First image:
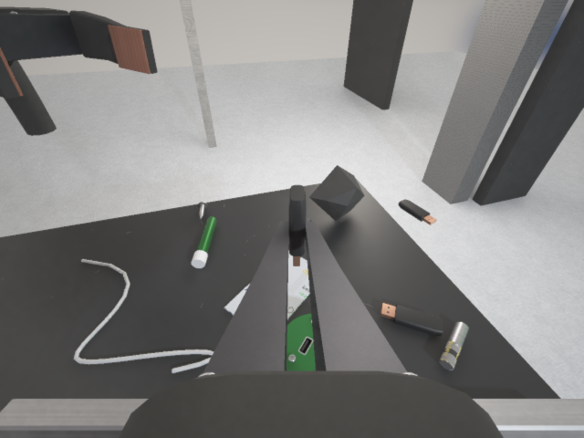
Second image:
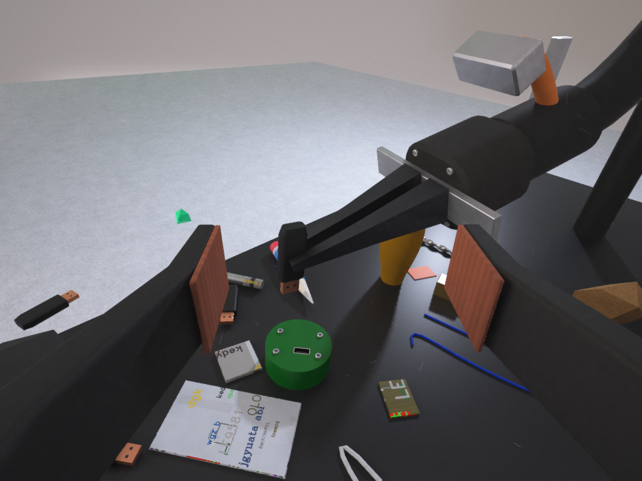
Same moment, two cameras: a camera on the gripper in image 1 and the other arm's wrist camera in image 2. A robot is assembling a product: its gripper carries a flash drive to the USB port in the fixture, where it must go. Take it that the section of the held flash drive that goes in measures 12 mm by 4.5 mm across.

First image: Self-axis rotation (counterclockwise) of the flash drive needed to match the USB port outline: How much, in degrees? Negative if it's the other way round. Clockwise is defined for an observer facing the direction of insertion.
-32
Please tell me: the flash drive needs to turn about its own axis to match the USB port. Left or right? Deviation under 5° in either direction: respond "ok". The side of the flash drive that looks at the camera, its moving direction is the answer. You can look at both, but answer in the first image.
left
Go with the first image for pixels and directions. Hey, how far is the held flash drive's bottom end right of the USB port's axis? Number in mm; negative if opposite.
-9.5
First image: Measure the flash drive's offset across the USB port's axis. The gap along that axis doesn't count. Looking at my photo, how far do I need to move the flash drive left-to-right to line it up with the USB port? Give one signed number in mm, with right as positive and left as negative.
+9.5 mm
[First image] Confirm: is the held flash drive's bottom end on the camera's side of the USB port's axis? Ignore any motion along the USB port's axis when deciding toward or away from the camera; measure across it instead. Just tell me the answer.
no
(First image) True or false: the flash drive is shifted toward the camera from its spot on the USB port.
False
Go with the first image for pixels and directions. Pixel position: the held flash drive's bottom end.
(296, 259)
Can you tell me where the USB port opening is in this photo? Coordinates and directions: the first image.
(305, 345)
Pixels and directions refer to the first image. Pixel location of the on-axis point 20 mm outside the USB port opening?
(306, 332)
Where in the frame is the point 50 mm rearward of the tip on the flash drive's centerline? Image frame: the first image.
(297, 195)
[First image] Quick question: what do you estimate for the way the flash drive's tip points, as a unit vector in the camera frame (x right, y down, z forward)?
[0.00, 0.76, 0.65]
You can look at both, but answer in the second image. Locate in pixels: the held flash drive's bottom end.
(289, 290)
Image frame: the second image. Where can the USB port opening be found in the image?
(301, 350)
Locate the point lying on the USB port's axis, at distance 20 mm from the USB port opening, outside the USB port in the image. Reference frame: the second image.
(302, 334)
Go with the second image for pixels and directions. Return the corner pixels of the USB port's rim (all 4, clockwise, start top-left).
(294, 347), (309, 349), (308, 354), (293, 352)
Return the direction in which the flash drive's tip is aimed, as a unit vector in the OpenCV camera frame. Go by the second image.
[-0.09, 0.83, 0.55]
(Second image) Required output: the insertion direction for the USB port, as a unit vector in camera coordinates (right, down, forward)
[-0.07, 0.83, 0.55]
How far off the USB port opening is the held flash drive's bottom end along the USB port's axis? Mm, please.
79.1 mm
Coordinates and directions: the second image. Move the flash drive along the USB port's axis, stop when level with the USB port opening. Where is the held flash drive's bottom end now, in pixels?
(286, 365)
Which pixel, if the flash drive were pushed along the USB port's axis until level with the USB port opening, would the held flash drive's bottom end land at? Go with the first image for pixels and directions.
(294, 324)
